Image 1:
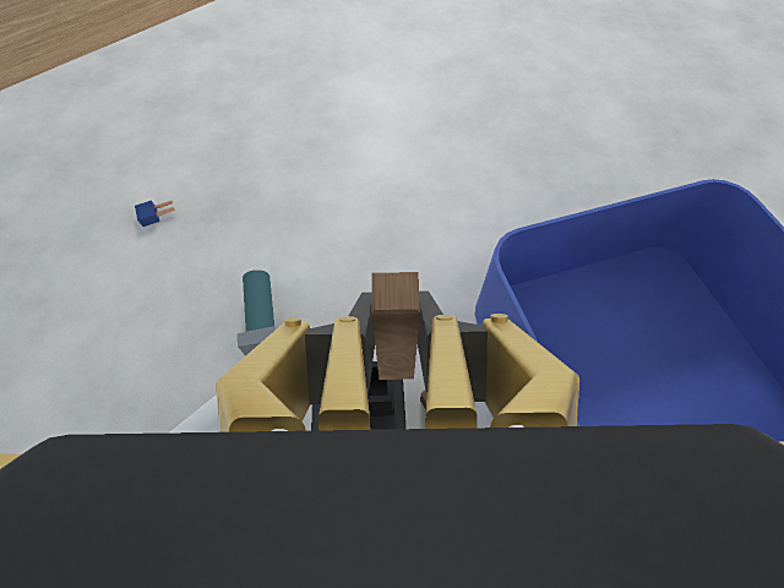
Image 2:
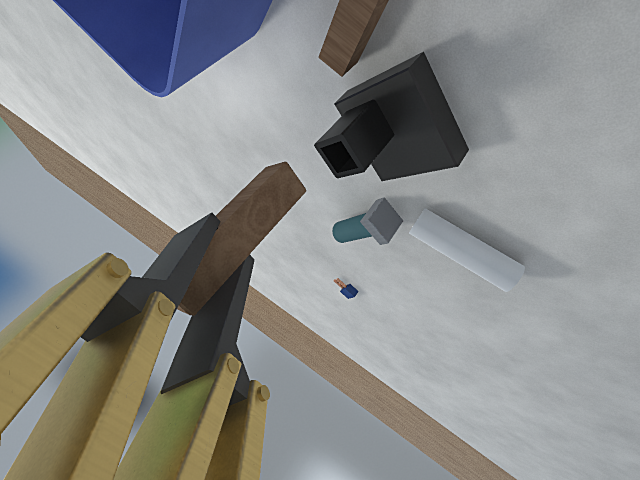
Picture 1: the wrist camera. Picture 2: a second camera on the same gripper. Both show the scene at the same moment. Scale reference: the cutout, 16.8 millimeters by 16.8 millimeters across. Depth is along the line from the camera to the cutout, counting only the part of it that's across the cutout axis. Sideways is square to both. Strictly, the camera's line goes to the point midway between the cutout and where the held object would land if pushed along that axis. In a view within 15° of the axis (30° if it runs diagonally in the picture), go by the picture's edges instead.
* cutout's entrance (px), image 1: [372, 381]
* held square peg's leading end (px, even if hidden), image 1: [396, 363]
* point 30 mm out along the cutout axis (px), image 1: [369, 362]
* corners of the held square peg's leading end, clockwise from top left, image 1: [381, 350], [410, 349], [411, 377], [381, 378]
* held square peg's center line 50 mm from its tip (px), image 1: [395, 319]
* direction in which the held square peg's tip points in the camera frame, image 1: [0.01, 0.48, 0.88]
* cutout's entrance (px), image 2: [338, 157]
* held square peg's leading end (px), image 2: [287, 177]
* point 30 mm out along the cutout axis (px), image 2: [306, 194]
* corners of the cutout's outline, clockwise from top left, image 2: [320, 148], [341, 140], [358, 167], [337, 173]
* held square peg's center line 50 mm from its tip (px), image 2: [212, 255]
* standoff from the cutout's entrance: 34.6 mm
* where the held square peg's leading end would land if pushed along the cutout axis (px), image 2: [328, 134]
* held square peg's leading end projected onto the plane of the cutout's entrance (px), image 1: [396, 385]
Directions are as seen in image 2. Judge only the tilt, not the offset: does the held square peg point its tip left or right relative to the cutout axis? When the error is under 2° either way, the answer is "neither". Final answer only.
neither
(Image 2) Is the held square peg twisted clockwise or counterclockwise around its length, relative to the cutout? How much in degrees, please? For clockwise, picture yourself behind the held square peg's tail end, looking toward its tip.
clockwise, 2°
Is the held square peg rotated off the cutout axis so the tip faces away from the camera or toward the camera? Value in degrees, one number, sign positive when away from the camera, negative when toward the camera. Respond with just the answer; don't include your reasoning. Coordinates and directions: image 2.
0
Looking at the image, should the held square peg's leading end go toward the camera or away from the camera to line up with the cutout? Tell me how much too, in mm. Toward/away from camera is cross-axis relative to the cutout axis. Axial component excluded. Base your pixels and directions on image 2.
away, 7.1 mm
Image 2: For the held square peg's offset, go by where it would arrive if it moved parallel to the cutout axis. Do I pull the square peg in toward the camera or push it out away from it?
Push it out away from the camera, 7.1 mm.
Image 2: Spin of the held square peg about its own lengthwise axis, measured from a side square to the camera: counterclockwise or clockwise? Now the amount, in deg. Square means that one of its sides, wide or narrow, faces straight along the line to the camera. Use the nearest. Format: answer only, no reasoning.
clockwise, 18°
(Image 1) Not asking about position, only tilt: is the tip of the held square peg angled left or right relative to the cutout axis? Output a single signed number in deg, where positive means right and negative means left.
0
